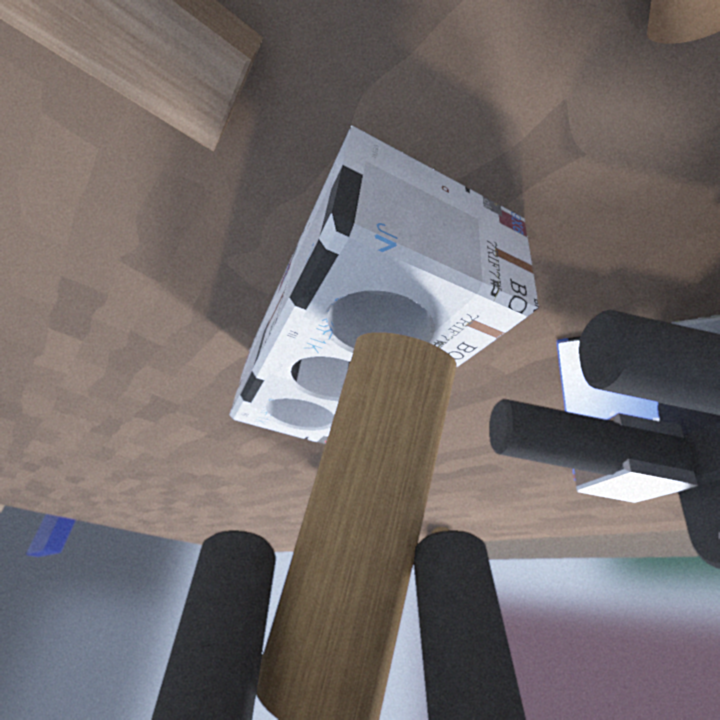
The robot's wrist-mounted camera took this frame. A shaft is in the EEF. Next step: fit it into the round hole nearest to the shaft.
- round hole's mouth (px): [378, 328]
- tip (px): [405, 354]
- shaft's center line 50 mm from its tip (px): [342, 597]
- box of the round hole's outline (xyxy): [326, 293, 430, 357]
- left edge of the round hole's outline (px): [326, 324]
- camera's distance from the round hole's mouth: 9.2 cm
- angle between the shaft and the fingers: 35 degrees
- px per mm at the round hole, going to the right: 4.5
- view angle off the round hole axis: 53 degrees
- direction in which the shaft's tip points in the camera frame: [0.27, -0.92, 0.28]
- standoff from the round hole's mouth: 4 mm
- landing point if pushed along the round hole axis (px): [406, 338]
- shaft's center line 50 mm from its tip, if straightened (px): [389, 617]
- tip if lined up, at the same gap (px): [376, 344]
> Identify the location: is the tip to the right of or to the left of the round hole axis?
right
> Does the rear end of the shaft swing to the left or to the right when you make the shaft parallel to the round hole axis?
right
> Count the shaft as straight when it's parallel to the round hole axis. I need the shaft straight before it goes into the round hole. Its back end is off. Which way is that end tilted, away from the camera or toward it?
Away from the camera.
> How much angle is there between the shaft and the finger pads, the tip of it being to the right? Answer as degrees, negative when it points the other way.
+16
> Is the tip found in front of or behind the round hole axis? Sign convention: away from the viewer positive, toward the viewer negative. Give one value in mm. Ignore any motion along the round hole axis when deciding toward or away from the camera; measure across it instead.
+3
